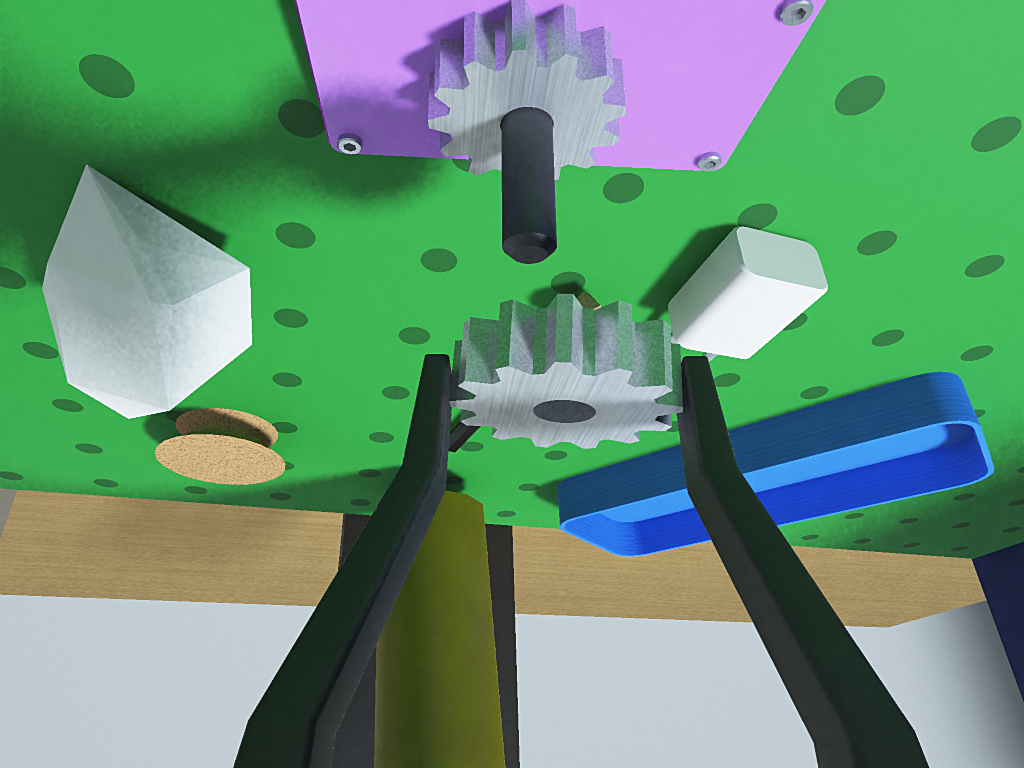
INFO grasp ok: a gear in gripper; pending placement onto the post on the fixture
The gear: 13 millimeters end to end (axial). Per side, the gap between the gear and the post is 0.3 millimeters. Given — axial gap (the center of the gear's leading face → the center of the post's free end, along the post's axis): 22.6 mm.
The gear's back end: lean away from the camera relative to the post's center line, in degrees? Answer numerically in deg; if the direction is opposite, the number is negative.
-5
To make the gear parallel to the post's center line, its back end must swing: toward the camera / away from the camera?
away
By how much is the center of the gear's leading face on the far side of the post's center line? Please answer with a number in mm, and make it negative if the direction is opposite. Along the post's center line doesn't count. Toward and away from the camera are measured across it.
0
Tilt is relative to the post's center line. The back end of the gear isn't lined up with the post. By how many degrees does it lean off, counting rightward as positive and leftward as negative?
-4°
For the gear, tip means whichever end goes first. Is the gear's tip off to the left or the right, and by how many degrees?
The right, 4°
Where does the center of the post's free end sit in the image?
(529, 255)
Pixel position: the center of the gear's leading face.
(566, 351)
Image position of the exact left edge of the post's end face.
(511, 255)
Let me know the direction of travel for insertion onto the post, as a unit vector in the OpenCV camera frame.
[-0.01, -0.95, 0.32]
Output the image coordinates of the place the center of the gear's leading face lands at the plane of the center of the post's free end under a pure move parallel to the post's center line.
(562, 252)
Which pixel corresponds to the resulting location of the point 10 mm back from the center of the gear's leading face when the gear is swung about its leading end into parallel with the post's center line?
(567, 398)
